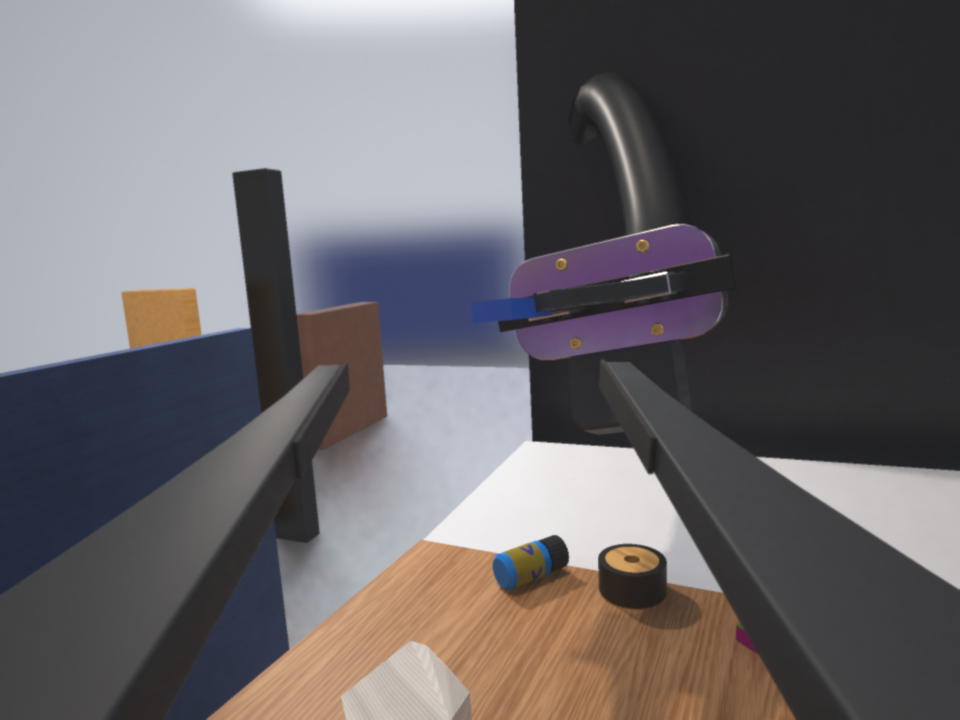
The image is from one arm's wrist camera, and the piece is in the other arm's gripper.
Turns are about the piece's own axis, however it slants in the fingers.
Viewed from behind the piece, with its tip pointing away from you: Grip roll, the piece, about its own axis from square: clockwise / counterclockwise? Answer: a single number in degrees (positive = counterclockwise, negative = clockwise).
6

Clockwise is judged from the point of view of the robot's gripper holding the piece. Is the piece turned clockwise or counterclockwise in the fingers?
Counterclockwise
